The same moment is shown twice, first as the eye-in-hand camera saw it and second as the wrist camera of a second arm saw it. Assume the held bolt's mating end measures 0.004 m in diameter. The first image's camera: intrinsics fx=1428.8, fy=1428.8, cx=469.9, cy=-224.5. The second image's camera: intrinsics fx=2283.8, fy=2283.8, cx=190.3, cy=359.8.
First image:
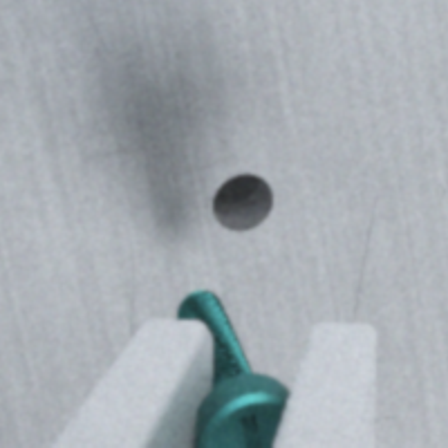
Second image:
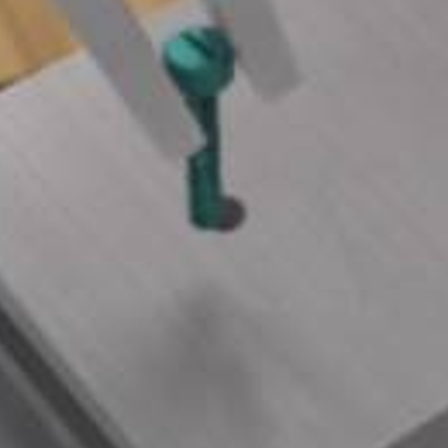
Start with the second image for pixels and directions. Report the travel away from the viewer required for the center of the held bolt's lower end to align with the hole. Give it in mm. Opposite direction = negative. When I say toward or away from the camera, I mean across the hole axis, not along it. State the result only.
7.0

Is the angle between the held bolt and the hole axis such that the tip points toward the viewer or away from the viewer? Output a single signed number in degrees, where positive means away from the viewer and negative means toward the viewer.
-8.2

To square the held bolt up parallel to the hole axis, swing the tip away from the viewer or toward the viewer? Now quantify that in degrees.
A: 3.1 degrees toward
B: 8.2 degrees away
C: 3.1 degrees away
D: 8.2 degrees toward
B

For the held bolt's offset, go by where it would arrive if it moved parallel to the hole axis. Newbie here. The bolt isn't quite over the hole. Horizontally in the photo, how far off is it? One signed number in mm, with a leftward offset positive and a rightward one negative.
+1.9 mm

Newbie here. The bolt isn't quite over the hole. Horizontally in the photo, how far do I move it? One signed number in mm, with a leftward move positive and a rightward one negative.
-1.9 mm
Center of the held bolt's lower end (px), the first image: (199, 312)
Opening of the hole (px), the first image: (243, 202)
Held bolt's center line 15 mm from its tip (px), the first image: (229, 387)
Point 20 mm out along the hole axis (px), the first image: (285, 320)
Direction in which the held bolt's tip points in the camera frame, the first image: [-0.33, -0.02, 0.94]
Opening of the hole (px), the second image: (222, 213)
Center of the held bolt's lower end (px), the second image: (205, 219)
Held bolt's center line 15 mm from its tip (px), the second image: (201, 119)
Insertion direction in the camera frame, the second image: [-0.02, 0.56, 0.83]
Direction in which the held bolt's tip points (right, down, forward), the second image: [0.04, 0.67, 0.74]
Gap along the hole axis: 8.0 mm
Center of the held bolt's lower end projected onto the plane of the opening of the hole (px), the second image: (204, 261)
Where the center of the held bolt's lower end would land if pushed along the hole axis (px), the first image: (187, 265)
